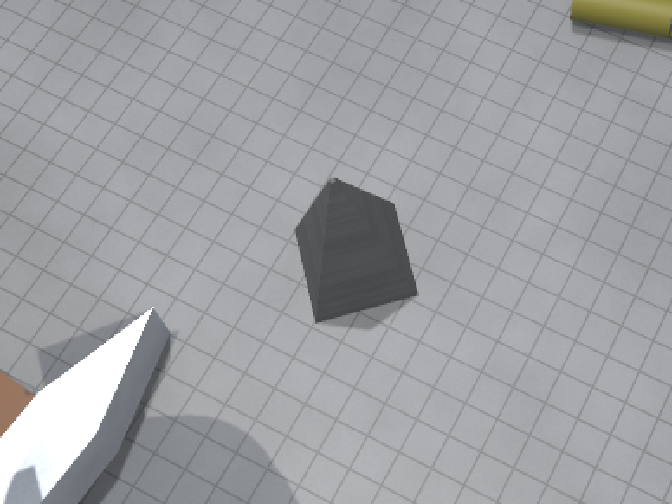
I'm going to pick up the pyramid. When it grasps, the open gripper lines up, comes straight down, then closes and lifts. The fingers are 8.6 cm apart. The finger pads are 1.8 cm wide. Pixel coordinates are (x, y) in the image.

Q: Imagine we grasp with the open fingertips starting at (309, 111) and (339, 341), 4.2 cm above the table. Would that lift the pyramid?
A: Yes.
